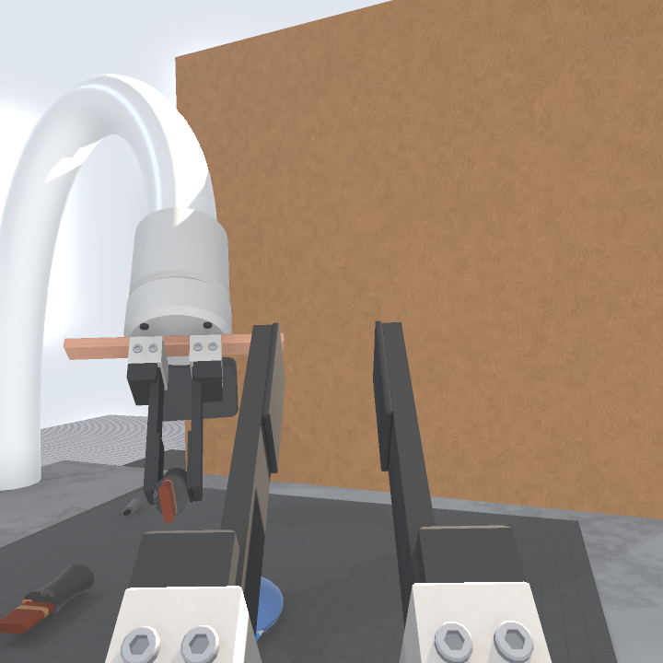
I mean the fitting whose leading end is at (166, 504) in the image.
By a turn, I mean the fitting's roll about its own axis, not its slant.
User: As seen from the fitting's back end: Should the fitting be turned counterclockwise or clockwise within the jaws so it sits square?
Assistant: counterclockwise

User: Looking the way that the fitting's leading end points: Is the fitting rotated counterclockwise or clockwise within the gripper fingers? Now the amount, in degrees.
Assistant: clockwise, 8.8°

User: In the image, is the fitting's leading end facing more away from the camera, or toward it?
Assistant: toward

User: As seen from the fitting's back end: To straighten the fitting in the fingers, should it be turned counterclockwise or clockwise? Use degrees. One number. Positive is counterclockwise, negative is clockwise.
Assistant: 8.8

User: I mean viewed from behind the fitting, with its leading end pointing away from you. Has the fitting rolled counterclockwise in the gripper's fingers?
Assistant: no
